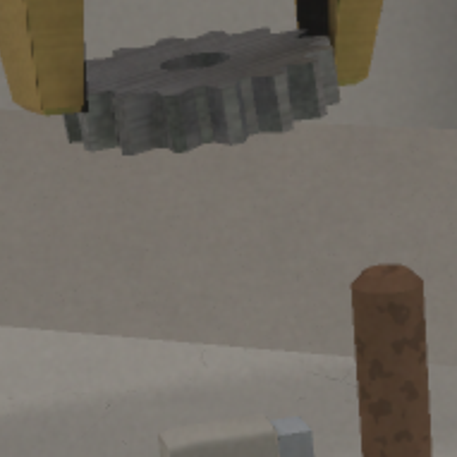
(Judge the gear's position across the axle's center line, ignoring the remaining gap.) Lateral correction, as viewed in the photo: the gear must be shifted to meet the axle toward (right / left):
Right

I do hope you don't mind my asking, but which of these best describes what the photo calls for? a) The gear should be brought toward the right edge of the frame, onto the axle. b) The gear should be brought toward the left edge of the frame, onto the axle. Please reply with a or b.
a

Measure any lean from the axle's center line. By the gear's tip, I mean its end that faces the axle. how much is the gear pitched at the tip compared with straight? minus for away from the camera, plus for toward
-2°

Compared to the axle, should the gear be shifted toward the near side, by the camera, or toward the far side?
Toward the near side, 32.1 mm.

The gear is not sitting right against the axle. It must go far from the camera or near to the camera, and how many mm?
Near to the camera, by 32.1 mm.

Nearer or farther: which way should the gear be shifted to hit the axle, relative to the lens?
Nearer

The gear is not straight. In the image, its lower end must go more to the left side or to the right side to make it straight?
left

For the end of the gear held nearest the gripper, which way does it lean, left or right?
left

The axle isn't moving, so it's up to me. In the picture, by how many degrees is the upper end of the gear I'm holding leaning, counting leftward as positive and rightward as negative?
4°
